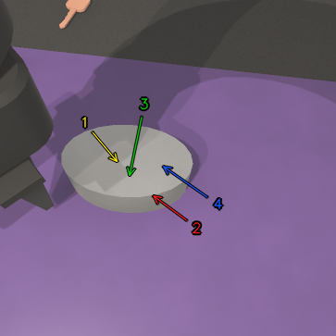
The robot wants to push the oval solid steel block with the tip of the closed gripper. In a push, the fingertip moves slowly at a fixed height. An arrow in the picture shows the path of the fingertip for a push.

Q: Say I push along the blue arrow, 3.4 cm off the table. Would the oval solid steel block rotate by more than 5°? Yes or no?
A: Yes
